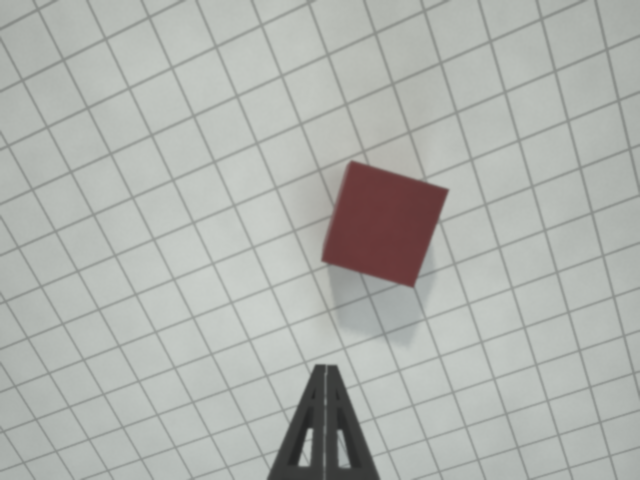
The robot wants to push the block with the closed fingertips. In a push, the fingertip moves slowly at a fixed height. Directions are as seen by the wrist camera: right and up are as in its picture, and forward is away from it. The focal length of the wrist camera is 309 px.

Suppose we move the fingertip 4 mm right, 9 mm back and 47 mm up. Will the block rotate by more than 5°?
Yes
